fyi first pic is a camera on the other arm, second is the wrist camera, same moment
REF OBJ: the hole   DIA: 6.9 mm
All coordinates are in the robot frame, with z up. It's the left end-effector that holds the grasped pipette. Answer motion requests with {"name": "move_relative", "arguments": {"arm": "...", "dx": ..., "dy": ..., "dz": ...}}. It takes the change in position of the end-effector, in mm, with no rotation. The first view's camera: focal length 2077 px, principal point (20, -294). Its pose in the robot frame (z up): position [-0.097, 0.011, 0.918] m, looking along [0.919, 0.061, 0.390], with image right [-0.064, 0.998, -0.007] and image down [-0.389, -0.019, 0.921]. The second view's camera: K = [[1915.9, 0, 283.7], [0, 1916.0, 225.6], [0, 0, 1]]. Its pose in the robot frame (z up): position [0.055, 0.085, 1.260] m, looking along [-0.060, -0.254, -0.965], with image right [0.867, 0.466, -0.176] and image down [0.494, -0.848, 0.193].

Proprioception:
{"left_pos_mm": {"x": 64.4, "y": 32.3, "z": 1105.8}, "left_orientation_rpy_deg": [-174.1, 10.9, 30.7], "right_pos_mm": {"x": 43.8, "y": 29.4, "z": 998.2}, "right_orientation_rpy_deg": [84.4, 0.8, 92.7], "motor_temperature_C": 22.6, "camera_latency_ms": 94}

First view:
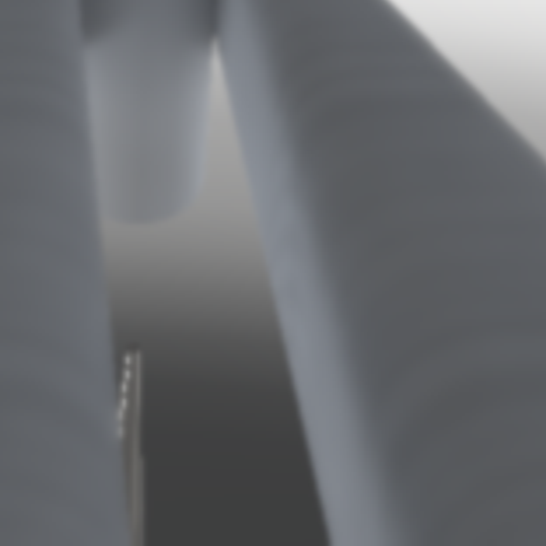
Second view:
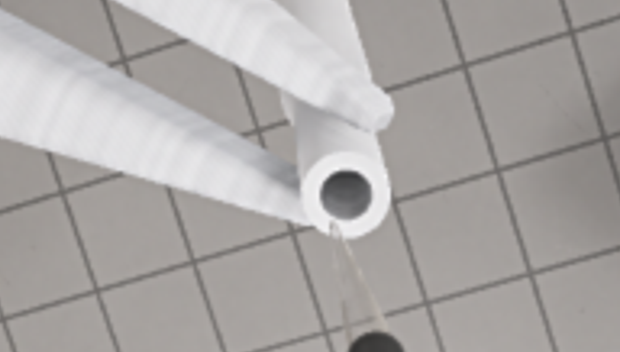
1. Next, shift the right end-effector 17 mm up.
{"name": "move_relative", "arguments": {"arm": "right", "dx": 0.0, "dy": 0.0, "dz": 17.0}}

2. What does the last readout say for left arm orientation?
[-174.1, 10.9, 30.7]

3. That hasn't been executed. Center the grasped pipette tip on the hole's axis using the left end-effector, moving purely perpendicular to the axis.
{"name": "move_relative", "arguments": {"arm": "left", "dx": 2.9, "dy": -0.1, "dz": -0.6}}
